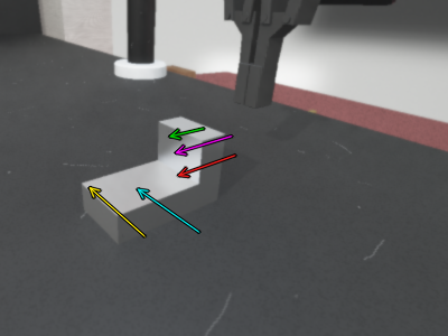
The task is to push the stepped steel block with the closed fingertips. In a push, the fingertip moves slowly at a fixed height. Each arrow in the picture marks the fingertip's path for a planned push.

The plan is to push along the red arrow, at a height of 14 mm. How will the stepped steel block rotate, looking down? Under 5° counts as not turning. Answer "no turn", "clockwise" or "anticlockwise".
no turn
